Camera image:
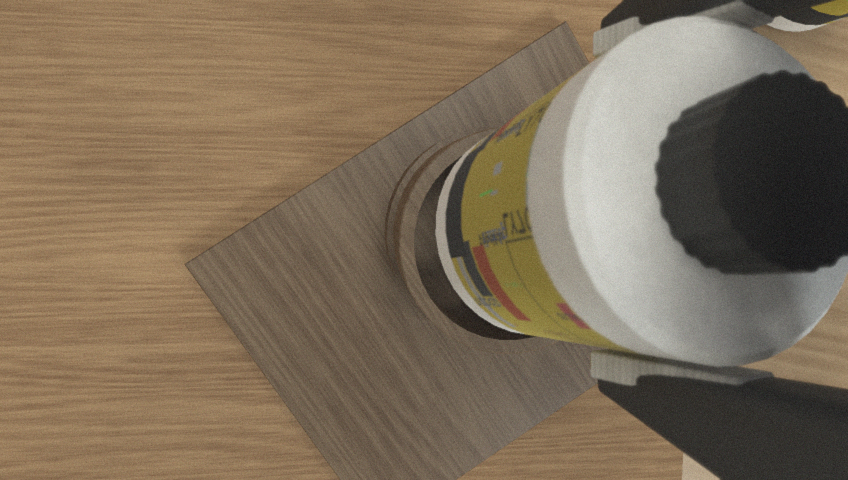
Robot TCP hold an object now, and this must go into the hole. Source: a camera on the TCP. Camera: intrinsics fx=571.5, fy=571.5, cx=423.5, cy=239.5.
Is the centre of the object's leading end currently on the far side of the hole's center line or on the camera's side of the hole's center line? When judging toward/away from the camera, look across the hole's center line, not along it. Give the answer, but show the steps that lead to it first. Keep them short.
Leading end at (532, 230), hole at (513, 242)
Gap along the axis ≈ 7.7 mm
Pushed straight in, it lands at (523, 228)
Its miss has a component of 5.7 px away from the camera
Scale that way ≈ 3.26 px/mm
Offset = 5.7 / 3.26 = 1.7 mm
So: far side
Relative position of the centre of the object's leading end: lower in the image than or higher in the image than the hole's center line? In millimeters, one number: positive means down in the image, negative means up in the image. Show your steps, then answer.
Leading end at (532, 230), hole at (513, 242)
Gap along the axis ≈ 7.7 mm
Pushed straight in, it lands at (523, 228)
Its miss has a component of 16.1 px up in the image
Scale that way ≈ 3.38 px/mm
Offset = 16.1 / 3.38 = 4.8 mm
So: -4.8
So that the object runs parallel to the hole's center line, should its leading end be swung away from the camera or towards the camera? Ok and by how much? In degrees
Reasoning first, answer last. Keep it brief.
Leading end at (532, 230)
50 mm back along its center line: (644, 205)
If it were straight, that would be at (611, 250)
The difference has a component of 19.6 px away from the camera
At about 4.74 px/mm, that's 19.6 / 4.74 = 4.1 mm
Its back end leans asin(4.1 / 50) = 5° that way, so its leading end points towards the camera
So: 5 degrees away
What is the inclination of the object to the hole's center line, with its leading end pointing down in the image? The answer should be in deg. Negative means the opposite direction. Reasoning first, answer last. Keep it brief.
Leading end at (532, 230)
50 mm back along its center line: (644, 205)
If it were straight, that would be at (611, 250)
The difference has a component of 53.7 px up in the image
At about 5.08 px/mm, that's 53.7 / 5.08 = 10.6 mm
Its back end leans asin(10.6 / 50) = 12° that way, so its leading end points down in the image
So: 12
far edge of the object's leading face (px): (613, 257)
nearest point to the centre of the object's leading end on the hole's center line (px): (521, 244)
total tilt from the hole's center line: 13 degrees
